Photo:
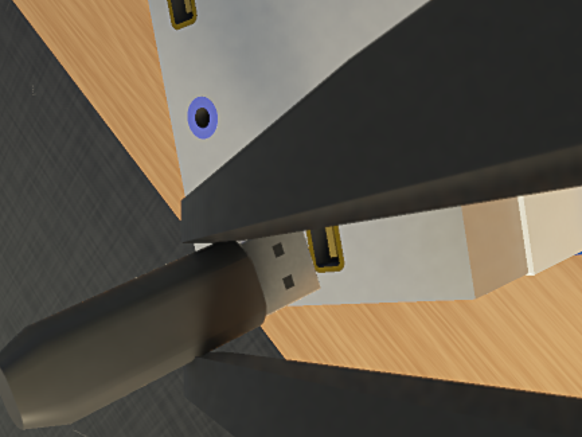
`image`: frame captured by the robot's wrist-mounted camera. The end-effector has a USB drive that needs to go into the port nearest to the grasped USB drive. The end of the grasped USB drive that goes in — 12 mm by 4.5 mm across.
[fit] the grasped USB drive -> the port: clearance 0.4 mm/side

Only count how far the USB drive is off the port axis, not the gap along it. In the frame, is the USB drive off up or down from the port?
down

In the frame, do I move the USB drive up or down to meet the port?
up

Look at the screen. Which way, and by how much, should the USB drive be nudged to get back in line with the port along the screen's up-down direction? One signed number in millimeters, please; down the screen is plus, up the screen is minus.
-2 mm

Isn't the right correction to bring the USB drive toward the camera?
No

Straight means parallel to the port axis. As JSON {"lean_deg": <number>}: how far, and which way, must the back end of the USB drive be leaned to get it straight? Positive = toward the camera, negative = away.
{"lean_deg": 15.6}

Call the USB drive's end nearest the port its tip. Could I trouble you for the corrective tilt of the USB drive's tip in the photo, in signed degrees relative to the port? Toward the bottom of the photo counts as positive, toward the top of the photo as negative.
+7.1°

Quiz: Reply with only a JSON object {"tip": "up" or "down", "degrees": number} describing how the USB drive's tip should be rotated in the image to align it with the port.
{"tip": "down", "degrees": 7.1}

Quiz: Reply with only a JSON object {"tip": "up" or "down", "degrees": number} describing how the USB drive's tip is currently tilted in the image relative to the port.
{"tip": "up", "degrees": 7.1}
